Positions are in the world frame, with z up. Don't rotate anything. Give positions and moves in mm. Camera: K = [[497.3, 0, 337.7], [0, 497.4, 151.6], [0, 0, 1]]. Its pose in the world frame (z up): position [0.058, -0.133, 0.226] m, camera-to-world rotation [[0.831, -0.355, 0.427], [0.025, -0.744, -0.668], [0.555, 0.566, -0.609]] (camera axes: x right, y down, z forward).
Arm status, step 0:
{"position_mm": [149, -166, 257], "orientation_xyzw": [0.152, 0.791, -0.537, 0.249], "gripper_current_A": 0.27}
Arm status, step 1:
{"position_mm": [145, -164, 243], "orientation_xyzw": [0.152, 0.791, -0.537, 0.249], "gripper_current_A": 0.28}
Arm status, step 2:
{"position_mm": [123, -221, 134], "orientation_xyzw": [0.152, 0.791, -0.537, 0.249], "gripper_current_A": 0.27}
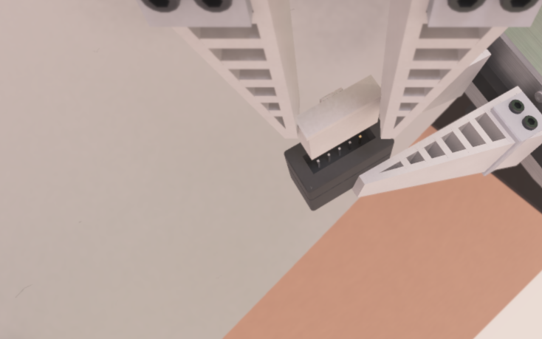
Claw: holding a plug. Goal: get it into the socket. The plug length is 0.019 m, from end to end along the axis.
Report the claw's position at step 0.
[149, -166, 257]
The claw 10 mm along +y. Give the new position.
[123, -211, 134]
